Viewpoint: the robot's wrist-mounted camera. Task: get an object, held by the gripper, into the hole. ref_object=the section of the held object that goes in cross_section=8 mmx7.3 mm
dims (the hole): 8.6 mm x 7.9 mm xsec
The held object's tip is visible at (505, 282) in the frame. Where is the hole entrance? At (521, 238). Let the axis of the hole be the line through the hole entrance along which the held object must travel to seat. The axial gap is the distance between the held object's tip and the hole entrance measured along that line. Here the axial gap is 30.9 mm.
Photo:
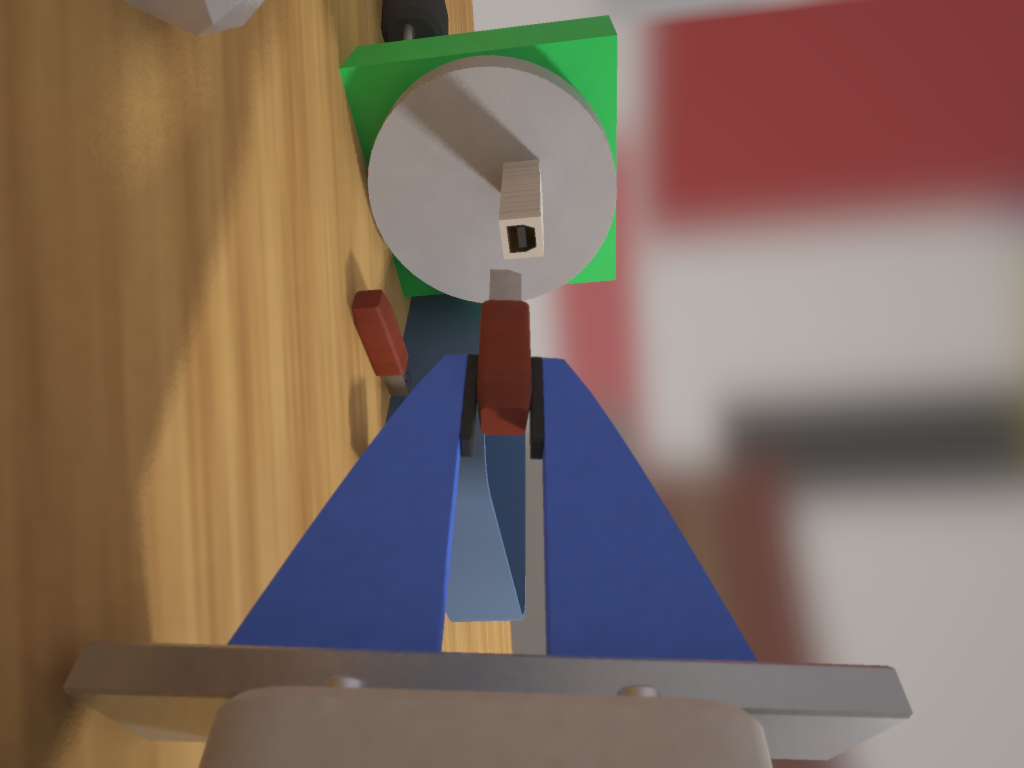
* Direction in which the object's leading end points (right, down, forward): [0.00, -0.76, 0.64]
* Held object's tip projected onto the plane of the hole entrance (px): (509, 220)
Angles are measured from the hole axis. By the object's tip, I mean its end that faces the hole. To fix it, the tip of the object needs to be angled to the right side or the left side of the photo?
It needs to be angled to the right side.
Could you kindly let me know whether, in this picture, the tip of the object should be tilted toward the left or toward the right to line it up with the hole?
The tip should be tilted toward the right.
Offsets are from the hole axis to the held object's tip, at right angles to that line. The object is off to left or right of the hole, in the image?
Left
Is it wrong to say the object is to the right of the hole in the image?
Yes
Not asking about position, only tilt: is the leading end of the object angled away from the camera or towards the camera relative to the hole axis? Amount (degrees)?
Towards, 7 degrees
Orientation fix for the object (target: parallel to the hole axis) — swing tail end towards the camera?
Yes
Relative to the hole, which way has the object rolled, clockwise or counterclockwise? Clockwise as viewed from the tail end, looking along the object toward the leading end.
Clockwise
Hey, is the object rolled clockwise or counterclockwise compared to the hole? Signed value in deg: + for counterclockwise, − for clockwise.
-9
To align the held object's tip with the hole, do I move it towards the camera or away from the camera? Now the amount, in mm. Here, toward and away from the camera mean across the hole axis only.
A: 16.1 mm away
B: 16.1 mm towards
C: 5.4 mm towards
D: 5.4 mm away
D
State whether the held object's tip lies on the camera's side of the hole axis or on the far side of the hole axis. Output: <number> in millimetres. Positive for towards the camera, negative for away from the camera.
5.4
